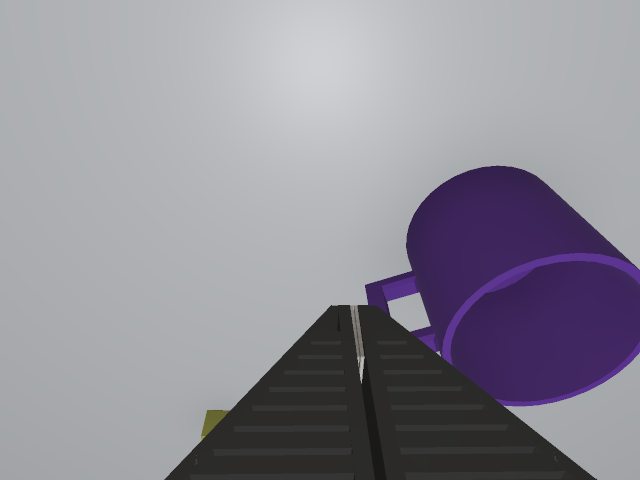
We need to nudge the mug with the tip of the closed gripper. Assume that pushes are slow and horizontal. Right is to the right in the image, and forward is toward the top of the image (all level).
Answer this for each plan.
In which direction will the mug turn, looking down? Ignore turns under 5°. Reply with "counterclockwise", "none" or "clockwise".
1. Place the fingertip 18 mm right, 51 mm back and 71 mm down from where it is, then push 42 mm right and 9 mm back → none
